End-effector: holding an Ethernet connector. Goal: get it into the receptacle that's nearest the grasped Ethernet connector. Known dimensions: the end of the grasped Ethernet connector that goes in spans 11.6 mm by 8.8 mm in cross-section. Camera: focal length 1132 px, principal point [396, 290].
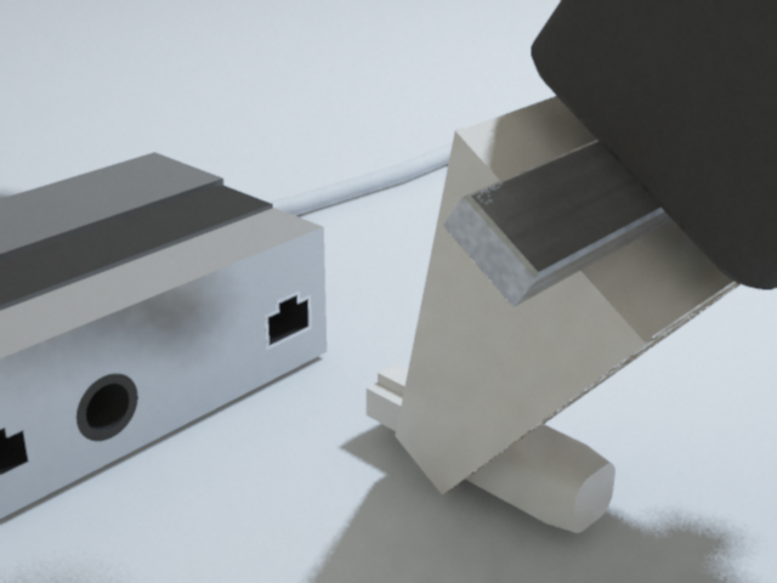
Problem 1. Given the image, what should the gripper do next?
Move the Ethernet connector 4.3 mm up in the image and 3.4 mm toward the camera. Then slide it straight in.
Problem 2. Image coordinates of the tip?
[385, 390]
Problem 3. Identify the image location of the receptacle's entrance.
[288, 322]
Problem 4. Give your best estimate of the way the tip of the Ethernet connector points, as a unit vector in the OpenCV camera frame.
[-0.72, -0.31, 0.61]
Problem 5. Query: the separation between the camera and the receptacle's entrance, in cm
25.0 cm
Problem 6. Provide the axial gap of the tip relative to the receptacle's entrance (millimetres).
29.1
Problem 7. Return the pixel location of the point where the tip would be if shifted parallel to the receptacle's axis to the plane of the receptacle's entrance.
[289, 343]
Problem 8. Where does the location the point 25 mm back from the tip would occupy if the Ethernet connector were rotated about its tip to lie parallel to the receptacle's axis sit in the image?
[480, 436]
